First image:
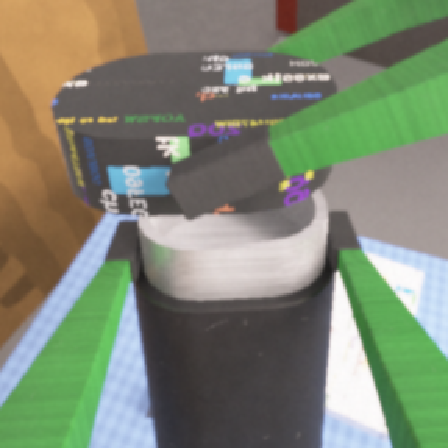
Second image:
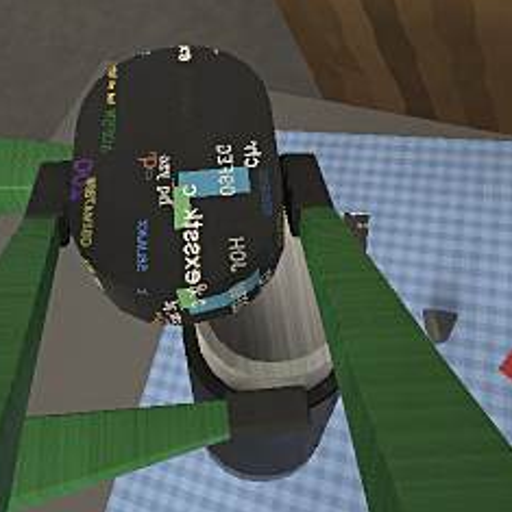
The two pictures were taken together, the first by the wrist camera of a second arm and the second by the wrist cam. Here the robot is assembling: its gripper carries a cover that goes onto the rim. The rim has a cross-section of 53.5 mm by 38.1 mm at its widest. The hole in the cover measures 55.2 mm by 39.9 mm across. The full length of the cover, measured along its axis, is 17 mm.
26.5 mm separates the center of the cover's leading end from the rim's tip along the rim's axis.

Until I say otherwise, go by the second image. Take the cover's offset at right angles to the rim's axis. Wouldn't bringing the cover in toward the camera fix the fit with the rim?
Yes
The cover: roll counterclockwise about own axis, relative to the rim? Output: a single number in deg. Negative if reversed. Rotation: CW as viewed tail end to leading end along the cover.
-2
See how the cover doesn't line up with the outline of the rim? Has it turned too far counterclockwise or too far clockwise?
clockwise
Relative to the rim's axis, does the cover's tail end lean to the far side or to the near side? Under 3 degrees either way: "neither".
neither
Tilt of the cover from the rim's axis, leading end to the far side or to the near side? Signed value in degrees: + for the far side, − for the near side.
-1
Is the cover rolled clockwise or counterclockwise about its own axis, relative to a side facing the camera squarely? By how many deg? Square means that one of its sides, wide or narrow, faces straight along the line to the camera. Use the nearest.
clockwise, 12 degrees
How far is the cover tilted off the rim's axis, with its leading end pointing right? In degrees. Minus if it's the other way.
5
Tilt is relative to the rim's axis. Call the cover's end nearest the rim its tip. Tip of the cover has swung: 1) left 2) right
2
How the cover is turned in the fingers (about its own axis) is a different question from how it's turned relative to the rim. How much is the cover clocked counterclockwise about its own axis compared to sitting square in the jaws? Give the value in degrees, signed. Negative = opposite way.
0
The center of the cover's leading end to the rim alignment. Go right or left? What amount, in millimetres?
right, 19.1 mm
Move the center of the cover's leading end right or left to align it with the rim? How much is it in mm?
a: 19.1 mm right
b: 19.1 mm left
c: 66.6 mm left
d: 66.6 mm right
a
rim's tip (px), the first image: (234, 205)
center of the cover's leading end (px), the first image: (204, 155)
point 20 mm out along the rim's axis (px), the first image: (232, 143)
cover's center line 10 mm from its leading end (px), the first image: (201, 116)
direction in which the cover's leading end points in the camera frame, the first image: [0.01, 0.88, 0.47]
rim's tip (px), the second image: (266, 260)
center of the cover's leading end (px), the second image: (184, 192)
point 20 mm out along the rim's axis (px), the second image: (269, 224)
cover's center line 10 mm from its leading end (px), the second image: (178, 169)
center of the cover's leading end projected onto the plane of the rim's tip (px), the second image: (190, 243)
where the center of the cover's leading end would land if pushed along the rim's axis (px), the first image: (209, 248)
